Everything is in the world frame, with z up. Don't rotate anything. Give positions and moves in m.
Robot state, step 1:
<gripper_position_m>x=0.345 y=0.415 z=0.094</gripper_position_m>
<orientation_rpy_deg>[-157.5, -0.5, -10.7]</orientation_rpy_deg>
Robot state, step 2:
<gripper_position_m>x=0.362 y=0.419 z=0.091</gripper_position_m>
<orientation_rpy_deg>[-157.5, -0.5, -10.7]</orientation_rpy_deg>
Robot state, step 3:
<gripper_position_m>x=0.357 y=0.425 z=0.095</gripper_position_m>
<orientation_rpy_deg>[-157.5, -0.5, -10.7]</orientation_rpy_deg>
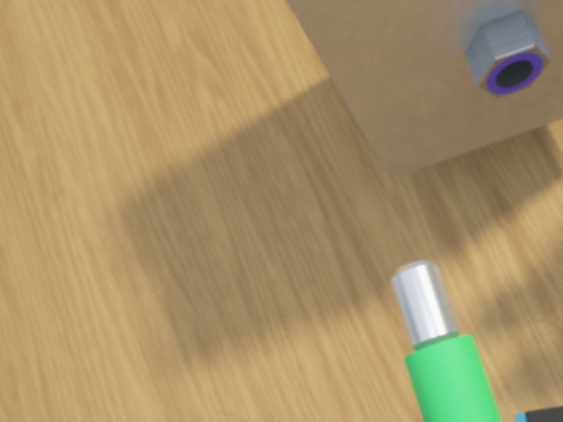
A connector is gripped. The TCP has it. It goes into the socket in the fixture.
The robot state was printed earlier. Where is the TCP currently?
x=0.357 y=0.425 z=0.095
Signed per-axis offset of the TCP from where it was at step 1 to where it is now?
x=0.012 y=0.010 z=0.001
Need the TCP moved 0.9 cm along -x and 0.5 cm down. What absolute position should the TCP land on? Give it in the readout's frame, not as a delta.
x=0.348 y=0.425 z=0.090
